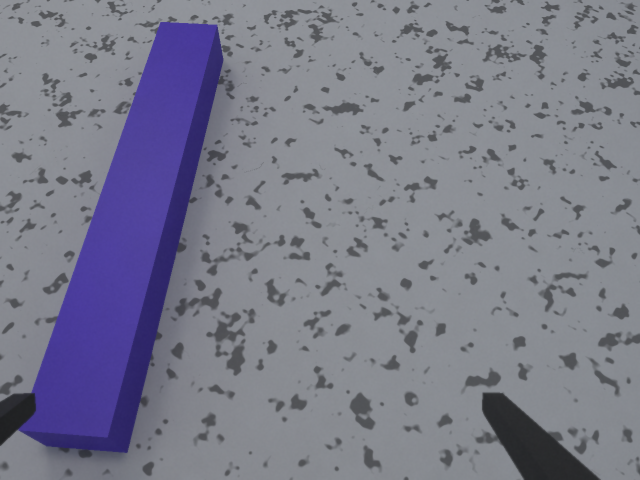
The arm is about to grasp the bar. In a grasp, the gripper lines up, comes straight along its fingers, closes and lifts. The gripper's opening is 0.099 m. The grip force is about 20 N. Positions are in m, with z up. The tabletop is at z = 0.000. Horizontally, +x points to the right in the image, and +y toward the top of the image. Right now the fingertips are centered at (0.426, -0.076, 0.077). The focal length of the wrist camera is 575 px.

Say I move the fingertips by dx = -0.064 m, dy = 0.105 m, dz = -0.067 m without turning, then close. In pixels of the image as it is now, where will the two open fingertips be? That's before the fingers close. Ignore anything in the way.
(15, 198) and (252, 198)

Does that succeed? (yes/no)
yes
